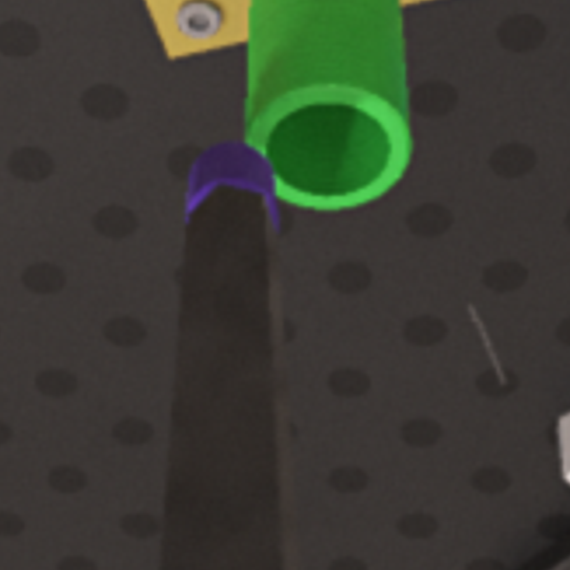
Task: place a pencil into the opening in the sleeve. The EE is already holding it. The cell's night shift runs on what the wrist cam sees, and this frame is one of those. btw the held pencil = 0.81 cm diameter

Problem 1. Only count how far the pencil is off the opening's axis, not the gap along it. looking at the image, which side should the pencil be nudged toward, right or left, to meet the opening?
right
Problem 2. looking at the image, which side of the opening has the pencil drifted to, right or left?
left
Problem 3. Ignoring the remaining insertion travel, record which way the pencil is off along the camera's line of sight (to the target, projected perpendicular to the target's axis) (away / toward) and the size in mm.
Toward, 2.5 mm
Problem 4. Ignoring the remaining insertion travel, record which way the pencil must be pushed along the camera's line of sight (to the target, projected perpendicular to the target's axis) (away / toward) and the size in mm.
Away, 2.5 mm
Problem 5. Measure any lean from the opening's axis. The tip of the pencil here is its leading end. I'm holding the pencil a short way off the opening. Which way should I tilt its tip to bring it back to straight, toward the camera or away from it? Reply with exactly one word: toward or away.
toward
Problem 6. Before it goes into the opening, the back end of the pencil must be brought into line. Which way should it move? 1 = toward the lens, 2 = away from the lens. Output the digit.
2
